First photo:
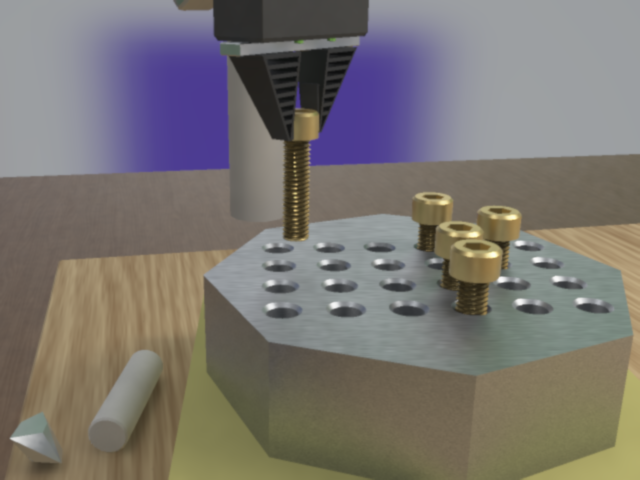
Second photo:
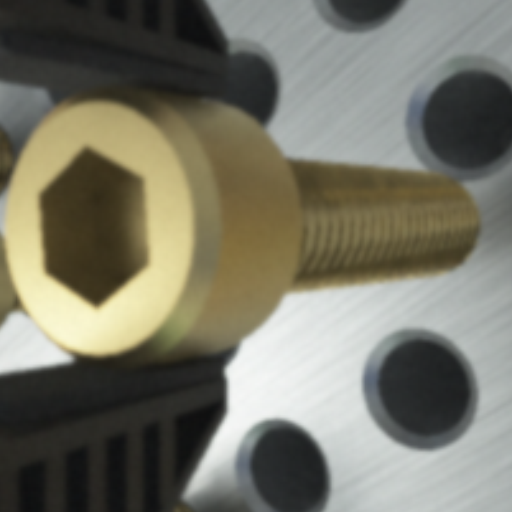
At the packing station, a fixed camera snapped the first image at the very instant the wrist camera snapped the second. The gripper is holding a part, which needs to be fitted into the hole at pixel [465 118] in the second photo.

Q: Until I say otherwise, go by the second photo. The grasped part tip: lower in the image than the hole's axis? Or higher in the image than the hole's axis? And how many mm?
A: lower, 17 mm

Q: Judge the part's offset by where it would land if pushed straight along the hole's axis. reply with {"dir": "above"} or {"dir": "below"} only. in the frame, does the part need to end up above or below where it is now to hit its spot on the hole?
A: {"dir": "above"}

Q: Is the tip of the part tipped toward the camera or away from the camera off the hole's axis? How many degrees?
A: away, 0.1°

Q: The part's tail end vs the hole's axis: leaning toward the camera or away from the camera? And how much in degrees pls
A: toward, 0.1°

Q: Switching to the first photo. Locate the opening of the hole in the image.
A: (278, 265)

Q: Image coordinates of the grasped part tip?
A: (295, 237)

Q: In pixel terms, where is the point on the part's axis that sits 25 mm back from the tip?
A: (296, 196)

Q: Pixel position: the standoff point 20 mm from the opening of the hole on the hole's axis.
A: (278, 232)

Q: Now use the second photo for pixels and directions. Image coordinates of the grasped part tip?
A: (431, 224)

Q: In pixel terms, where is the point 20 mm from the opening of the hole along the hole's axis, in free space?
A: (414, 105)

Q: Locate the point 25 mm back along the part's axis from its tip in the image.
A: (354, 225)

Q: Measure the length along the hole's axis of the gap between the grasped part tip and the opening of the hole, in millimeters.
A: 12 mm

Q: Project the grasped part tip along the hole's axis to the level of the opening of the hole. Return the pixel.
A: (461, 224)

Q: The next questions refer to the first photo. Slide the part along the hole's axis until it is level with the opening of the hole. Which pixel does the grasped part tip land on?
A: (295, 257)

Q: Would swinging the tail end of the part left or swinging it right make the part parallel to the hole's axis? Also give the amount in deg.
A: left, 0.1°
